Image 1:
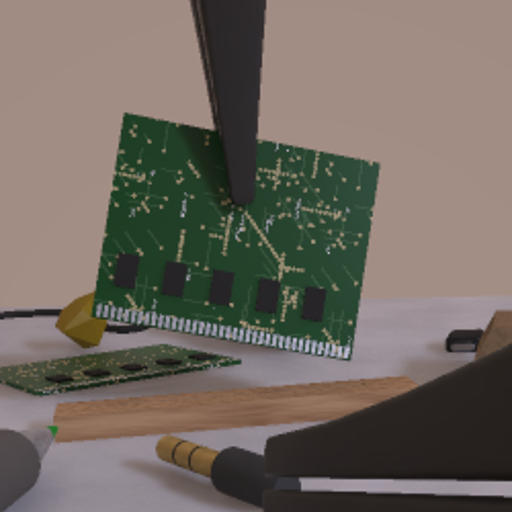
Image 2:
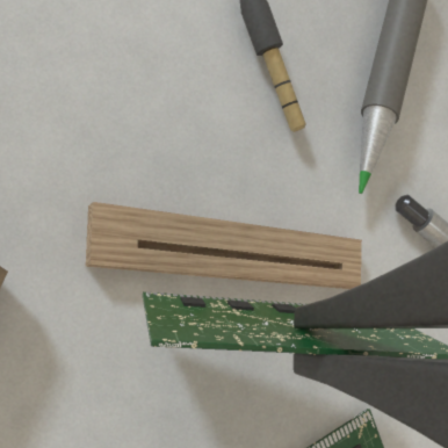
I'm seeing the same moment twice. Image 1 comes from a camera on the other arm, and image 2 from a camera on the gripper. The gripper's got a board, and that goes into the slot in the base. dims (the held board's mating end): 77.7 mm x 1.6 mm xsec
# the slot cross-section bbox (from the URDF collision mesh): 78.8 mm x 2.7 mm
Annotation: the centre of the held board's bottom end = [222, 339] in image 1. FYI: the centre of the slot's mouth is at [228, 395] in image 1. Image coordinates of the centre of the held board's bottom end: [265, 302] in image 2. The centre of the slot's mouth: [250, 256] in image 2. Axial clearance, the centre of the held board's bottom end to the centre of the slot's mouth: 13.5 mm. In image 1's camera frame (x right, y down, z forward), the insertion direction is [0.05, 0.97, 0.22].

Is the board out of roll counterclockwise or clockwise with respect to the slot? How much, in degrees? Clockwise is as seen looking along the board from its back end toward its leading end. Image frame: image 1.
0 degrees
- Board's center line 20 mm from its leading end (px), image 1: [233, 273]
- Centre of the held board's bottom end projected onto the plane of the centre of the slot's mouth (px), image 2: [246, 304]
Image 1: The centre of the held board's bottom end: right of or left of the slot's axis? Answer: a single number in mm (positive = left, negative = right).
0.5
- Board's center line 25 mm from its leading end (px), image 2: [284, 319]
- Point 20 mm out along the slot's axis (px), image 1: [223, 324]
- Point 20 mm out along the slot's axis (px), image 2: [278, 249]
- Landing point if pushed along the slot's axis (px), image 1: [225, 384]
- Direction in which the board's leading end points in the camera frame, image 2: [-0.29, -0.20, 0.94]
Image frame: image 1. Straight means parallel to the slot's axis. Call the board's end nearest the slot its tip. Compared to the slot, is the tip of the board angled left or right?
Left.
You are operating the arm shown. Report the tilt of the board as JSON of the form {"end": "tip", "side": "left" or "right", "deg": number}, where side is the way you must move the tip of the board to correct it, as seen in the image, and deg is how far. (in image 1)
{"end": "tip", "side": "right", "deg": 13}
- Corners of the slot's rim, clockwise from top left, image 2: [139, 239], [341, 262], [341, 269], [139, 248]
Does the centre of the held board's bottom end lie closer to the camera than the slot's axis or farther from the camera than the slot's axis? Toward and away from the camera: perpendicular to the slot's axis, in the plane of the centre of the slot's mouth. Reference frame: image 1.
Farther
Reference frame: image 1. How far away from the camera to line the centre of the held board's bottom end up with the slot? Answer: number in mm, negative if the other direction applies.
-16.9
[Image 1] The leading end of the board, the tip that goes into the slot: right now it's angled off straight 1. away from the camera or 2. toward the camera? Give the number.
2
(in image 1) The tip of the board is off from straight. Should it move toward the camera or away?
away
